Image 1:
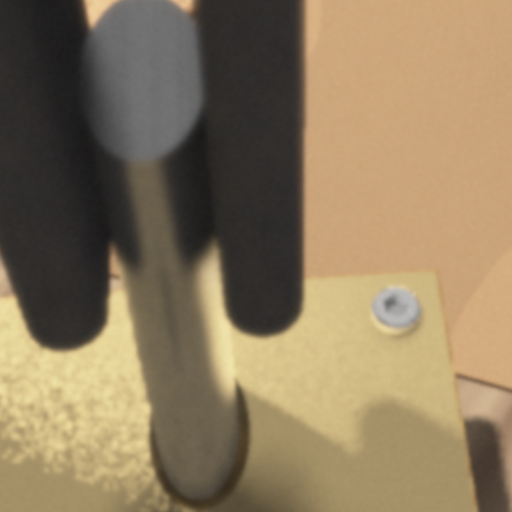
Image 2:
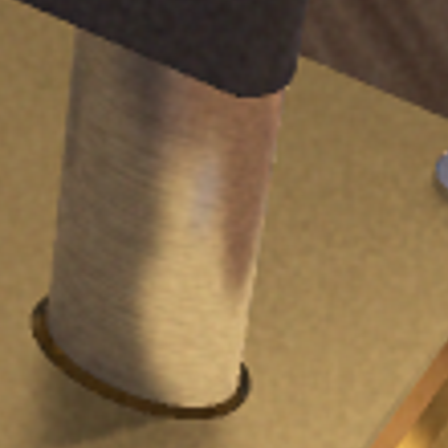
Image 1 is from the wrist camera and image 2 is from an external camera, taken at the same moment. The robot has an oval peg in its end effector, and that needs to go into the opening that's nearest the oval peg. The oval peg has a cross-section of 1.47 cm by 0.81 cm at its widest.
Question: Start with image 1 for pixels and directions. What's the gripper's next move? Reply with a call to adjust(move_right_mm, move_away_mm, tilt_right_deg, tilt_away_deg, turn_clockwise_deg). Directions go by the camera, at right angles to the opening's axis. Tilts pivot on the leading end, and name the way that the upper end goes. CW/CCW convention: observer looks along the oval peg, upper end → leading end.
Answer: adjust(0.1, -0.1, 0, 0, 0)
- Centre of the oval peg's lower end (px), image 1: [198, 429]
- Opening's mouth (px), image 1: [199, 430]
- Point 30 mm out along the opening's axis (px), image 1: [174, 269]
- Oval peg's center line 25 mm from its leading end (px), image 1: [178, 300]
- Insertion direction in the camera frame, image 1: [-0.07, 0.60, 0.80]
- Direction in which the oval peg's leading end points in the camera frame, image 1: [-0.07, 0.60, 0.80]
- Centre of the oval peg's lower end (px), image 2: [141, 350]
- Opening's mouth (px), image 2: [139, 352]
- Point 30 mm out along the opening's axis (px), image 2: [181, 30]
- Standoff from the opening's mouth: 0 mm
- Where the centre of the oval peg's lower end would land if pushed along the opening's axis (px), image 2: [141, 351]
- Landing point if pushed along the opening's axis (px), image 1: [198, 430]

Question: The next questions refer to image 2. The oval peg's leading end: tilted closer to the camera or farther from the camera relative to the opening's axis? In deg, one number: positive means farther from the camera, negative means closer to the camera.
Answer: 0
